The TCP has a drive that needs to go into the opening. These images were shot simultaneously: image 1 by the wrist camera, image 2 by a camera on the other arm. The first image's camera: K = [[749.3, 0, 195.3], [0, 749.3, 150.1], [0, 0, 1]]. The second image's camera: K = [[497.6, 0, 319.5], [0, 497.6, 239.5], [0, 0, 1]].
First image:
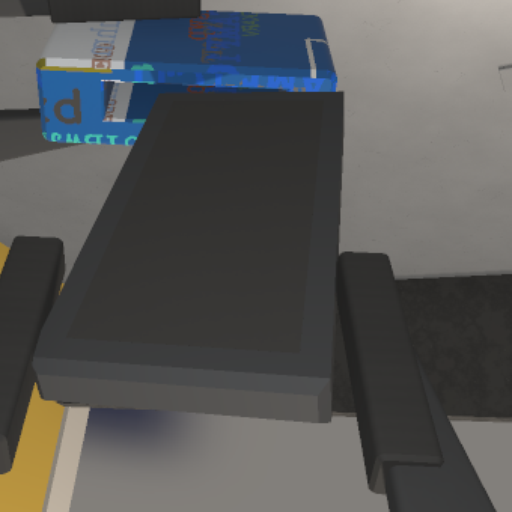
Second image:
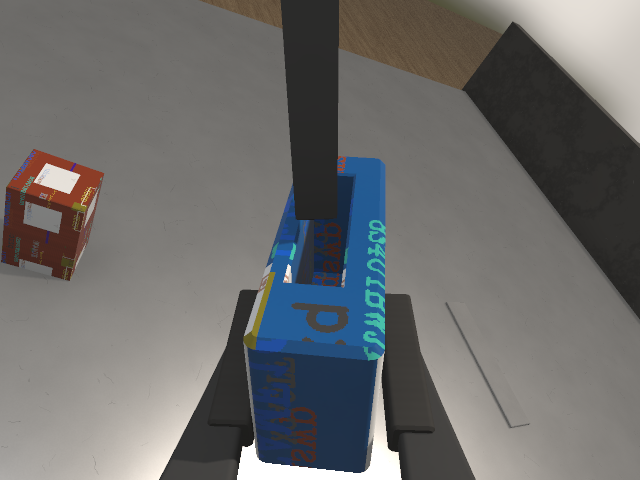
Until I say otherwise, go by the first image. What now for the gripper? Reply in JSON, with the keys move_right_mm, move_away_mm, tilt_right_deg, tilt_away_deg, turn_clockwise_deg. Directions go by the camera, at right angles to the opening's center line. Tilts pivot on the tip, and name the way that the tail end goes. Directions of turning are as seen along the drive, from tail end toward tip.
{"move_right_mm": -12.0, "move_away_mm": 3.3, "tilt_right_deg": 9, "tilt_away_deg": 1, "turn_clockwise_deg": 8}
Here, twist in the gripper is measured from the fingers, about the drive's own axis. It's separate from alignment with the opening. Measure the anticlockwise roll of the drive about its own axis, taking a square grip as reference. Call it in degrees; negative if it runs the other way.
8
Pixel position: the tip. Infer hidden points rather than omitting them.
(251, 105)
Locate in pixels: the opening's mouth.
(194, 105)
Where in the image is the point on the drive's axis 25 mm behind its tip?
(233, 171)
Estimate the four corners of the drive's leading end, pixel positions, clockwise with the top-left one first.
(168, 96), (336, 94), (337, 115), (171, 115)
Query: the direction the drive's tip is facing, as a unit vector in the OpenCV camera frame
[0.19, -0.52, 0.83]
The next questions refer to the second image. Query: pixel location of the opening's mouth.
(325, 219)
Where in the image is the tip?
(314, 165)
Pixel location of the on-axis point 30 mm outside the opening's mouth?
(328, 64)
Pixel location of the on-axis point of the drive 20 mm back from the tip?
(311, 75)
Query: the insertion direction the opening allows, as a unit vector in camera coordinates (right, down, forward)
[-0.01, 0.82, 0.58]
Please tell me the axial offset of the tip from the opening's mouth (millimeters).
5.6
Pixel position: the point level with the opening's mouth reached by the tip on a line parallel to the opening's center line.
(314, 188)
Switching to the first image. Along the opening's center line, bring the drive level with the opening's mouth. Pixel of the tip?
(250, 92)
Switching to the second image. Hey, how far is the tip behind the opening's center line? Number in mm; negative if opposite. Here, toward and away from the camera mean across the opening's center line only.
12.2
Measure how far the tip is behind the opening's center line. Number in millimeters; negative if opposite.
12.2
